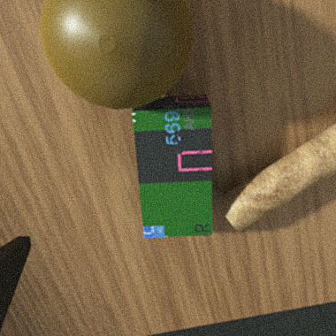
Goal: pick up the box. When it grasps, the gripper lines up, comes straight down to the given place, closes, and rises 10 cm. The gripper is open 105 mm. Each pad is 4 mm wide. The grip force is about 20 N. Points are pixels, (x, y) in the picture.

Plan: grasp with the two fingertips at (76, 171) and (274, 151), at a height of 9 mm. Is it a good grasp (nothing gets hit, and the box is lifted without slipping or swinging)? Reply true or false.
true
